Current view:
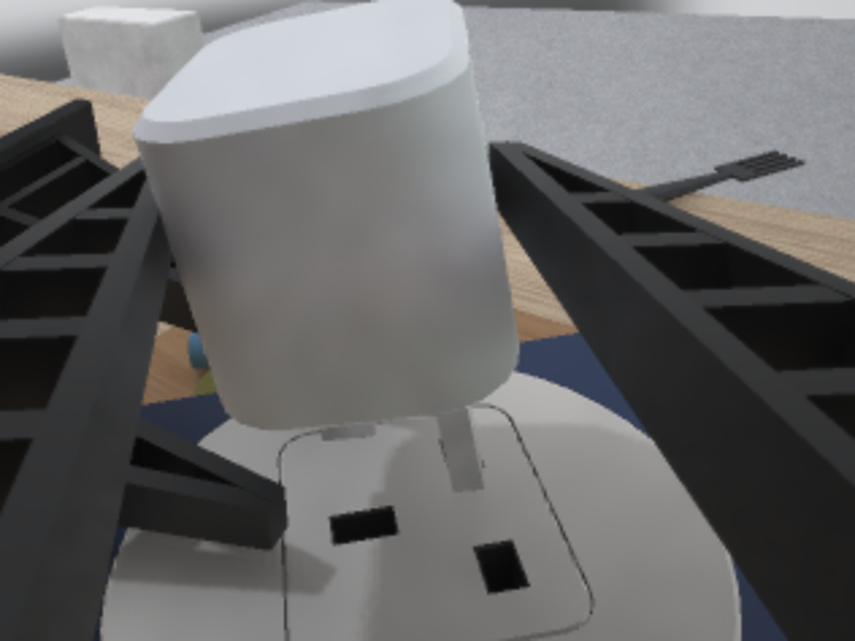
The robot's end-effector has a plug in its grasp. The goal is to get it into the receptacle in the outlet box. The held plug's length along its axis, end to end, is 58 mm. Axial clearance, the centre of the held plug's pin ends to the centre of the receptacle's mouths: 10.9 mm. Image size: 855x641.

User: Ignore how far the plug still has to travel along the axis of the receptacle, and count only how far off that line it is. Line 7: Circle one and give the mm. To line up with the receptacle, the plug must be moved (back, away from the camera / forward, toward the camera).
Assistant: Forward, toward the camera, 6.1 mm
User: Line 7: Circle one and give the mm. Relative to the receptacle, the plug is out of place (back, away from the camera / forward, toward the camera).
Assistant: Back, away from the camera, 6.1 mm
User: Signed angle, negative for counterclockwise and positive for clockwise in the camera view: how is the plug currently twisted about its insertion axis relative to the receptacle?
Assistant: 12.0°
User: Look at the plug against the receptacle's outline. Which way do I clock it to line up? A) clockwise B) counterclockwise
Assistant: B
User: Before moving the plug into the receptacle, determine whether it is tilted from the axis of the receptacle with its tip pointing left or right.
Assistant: Right
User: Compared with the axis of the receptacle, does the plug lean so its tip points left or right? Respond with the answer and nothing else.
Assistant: Right
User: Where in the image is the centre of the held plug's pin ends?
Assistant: (400,426)
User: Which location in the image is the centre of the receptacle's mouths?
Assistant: (414,516)
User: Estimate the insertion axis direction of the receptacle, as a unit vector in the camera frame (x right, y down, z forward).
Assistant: [0.13, 0.93, 0.34]
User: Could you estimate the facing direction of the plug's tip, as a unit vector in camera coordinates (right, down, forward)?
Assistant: [0.22, 0.91, 0.34]
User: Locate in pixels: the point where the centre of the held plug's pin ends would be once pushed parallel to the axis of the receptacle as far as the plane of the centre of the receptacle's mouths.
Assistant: (408,485)
